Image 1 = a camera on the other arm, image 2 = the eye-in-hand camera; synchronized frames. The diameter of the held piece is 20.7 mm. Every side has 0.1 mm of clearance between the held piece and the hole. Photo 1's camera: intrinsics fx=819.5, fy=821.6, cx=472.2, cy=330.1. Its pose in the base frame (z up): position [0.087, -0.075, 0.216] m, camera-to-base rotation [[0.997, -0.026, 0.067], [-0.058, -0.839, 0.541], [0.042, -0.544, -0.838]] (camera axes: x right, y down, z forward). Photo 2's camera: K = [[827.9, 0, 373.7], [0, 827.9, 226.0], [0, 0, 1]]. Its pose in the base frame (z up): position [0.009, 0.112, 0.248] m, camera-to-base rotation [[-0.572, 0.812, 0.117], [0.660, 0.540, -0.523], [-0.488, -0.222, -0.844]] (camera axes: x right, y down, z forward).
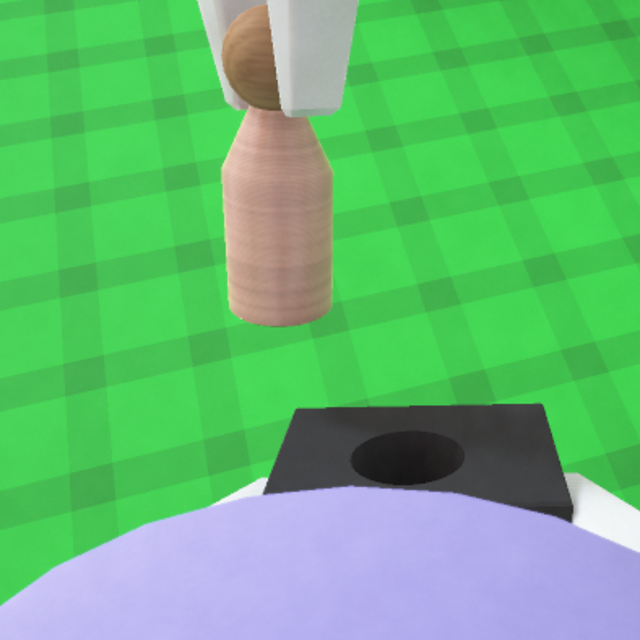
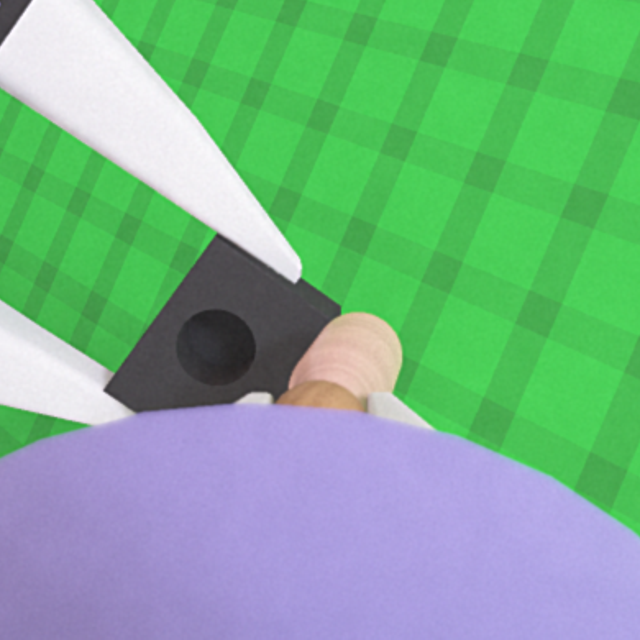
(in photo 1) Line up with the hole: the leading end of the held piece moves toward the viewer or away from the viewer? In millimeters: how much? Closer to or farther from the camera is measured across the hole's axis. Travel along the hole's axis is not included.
30.7 mm toward

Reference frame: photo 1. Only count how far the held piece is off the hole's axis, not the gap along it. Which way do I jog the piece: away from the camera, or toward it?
toward

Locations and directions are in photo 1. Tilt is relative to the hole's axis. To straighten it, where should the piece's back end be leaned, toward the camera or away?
It should be leaned away from the camera.

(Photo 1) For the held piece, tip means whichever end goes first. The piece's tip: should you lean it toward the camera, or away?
toward

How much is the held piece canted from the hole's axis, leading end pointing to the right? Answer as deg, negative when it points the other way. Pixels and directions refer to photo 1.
-4

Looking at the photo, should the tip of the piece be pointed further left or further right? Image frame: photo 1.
It should be pointed further right.
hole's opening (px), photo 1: (408, 456)
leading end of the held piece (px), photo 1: (281, 305)
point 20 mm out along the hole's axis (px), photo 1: (404, 354)
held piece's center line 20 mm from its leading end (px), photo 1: (279, 212)
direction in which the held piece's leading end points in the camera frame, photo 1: [-0.08, 0.89, 0.45]
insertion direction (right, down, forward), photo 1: [0.00, 0.94, 0.33]
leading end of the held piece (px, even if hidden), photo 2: (359, 354)
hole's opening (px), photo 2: (215, 347)
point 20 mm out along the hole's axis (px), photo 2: (201, 373)
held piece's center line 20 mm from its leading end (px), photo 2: (345, 381)
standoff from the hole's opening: 20.7 mm
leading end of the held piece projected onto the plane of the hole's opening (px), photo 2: (359, 329)
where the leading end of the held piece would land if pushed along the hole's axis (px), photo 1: (289, 398)
